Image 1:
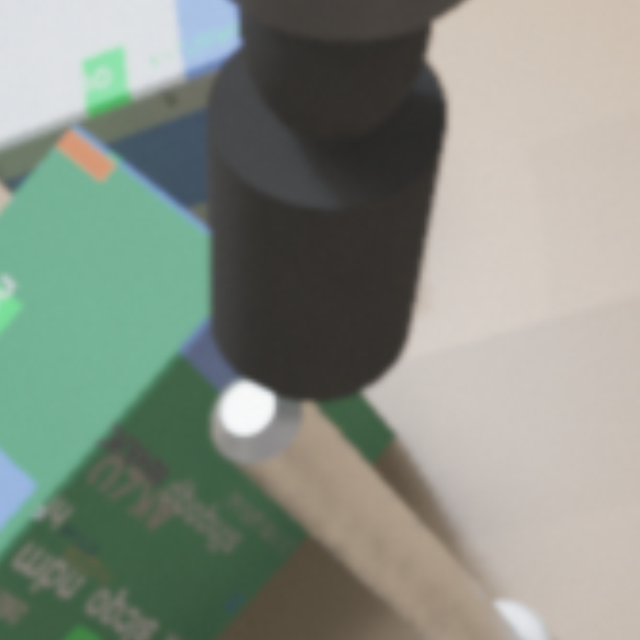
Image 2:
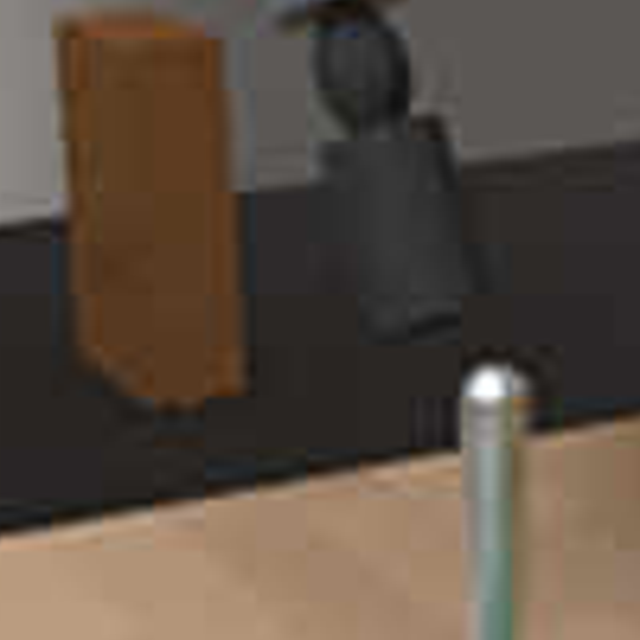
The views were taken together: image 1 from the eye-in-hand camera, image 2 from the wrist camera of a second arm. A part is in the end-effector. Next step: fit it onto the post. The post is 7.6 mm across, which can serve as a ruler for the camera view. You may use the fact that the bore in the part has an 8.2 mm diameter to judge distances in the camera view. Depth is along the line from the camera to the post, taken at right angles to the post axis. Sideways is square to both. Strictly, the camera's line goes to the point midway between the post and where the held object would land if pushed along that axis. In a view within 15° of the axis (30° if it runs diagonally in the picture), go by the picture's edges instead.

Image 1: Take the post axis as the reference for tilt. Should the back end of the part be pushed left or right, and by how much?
Left, 22°
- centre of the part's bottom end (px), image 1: (310, 317)
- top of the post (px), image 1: (248, 408)
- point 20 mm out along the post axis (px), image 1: (130, 290)
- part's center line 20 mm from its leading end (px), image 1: (325, 139)
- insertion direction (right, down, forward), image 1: [0.40, 0.30, 0.86]
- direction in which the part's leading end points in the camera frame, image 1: [0.00, 0.42, 0.91]
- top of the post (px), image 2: (492, 371)
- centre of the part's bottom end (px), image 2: (434, 325)
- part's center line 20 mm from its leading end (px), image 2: (387, 158)
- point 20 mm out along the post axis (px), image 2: (487, 198)
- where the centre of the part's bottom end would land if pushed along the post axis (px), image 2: (435, 361)
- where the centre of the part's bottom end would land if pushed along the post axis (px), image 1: (331, 342)
